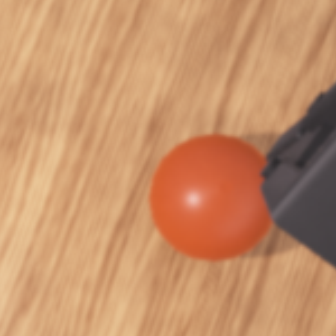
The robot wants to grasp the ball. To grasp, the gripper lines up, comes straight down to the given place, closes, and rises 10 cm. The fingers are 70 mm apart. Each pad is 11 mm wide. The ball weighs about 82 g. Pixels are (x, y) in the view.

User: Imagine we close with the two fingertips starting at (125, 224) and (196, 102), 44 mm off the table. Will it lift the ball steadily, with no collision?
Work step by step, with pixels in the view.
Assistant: Way in: clear.
The fingers overlap it by 6 mm from their tips.
They meet a corner or a slope.
That's too steep for friction to hold.
Answer: No.
